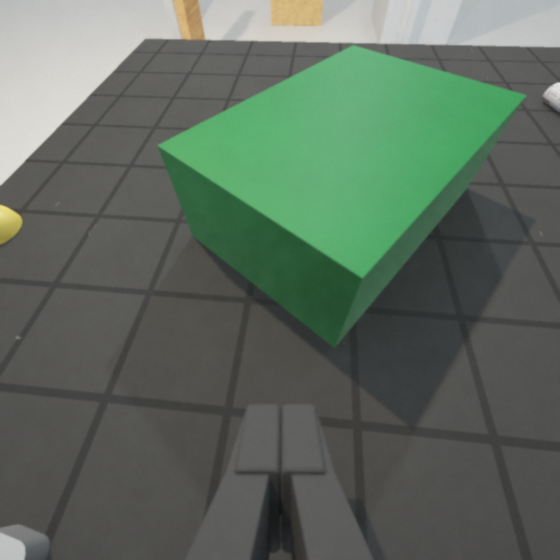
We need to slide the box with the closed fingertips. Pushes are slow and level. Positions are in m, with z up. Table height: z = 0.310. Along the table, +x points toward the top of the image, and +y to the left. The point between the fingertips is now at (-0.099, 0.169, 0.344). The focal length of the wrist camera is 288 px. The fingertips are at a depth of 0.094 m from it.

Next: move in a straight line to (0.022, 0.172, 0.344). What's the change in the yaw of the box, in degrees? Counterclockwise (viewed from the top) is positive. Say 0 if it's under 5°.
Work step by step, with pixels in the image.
The push goes from (281, 438) to (275, 192).
In the image, it goes mostly up.
The center of mass is at (345, 171). Projected to the push's height, it's at (346, 167).
The push's line passes left of the center of mass.
Pushing up, left of the center of mass, turns it clockwise.
Answer: -17

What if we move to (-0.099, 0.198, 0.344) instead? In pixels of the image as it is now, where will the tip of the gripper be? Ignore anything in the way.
(191, 438)

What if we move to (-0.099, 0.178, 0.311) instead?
(259, 446)
